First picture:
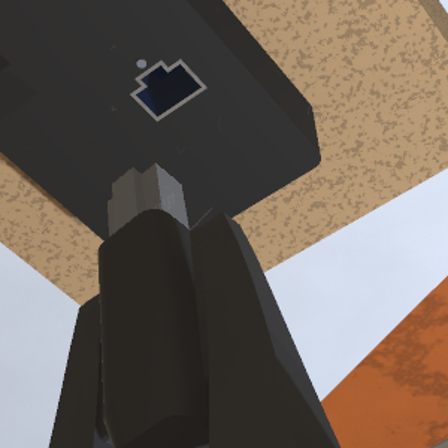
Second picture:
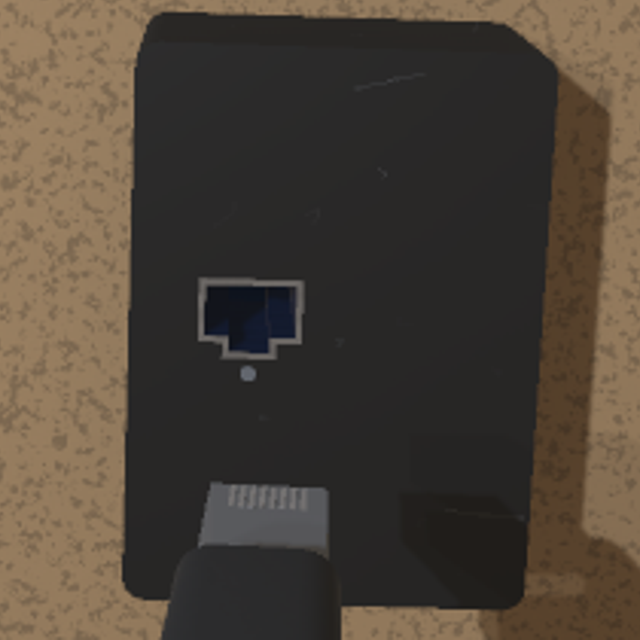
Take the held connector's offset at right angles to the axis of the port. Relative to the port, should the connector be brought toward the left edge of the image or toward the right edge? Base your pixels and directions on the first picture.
It should be brought toward the right edge.
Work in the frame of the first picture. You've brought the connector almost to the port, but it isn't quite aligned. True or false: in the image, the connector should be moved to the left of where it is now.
False
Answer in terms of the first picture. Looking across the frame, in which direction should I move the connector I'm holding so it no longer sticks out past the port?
To the right.
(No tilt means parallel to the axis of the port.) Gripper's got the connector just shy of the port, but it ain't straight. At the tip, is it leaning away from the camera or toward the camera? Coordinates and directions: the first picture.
Away
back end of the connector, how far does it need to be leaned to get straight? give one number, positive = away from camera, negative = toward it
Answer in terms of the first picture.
+1.8°
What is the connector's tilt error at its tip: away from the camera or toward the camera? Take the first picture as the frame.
The tip is off by 1.8° away from the camera.
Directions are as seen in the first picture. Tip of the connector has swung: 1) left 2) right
1
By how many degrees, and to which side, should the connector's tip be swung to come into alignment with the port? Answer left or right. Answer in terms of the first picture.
6.9 degrees, right
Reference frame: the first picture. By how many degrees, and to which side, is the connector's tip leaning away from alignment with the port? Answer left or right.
6.9 degrees, left
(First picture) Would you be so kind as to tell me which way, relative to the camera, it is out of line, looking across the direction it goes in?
Toward the camera
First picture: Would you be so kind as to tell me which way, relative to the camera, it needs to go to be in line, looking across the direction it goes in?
Away from the camera
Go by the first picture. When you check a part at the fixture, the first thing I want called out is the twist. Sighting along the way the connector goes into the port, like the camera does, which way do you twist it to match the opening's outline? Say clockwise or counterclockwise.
clockwise
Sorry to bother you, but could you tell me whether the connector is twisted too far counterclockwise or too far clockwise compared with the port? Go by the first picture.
Counterclockwise
